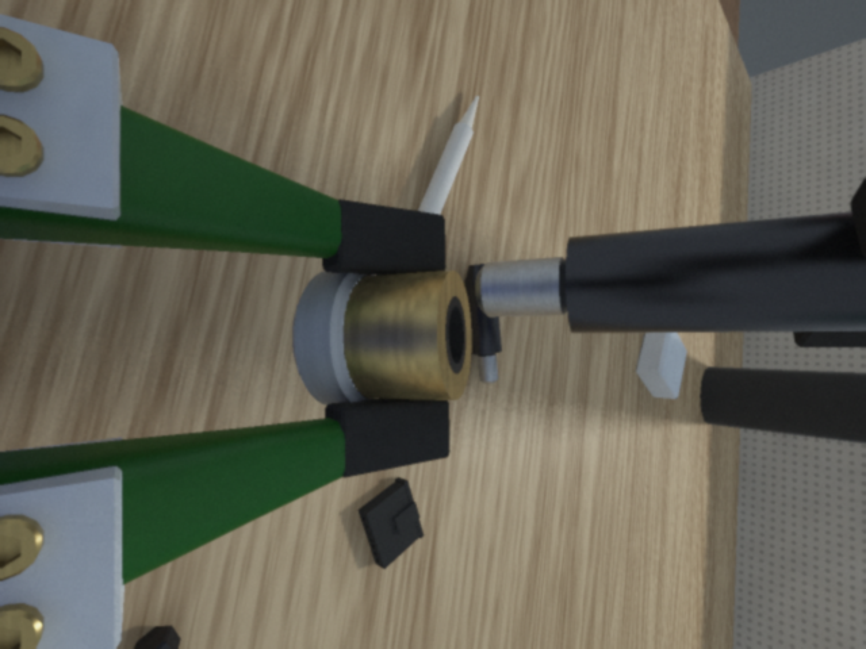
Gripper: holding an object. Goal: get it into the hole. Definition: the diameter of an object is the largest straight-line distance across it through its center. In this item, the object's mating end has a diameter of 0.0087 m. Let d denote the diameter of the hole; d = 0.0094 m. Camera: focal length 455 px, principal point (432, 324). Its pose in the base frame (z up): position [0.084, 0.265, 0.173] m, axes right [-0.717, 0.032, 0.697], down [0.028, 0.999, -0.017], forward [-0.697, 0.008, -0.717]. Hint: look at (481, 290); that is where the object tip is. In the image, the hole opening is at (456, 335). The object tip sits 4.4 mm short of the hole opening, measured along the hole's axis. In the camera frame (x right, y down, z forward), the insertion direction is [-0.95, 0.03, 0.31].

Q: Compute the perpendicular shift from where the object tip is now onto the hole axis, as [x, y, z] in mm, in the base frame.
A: [-0.1, 7.2, 0.0]
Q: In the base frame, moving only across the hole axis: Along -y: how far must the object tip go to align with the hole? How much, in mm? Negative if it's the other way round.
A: -7.2
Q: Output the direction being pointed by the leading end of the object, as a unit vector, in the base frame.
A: [0.38, -0.01, -0.93]
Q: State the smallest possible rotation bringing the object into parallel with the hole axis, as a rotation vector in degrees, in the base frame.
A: [0, -5, 0]
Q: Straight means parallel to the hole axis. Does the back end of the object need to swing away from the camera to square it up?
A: Yes
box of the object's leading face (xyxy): [475, 271, 486, 308]
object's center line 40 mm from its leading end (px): (786, 274)
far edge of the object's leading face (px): (486, 290)
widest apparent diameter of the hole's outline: 57 px
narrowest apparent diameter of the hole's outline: 15 px
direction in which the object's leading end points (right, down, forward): [-0.92, 0.02, 0.40]
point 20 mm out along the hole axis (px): (585, 332)
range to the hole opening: 7.5 cm
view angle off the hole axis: 75 degrees
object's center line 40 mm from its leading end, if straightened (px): (776, 274)
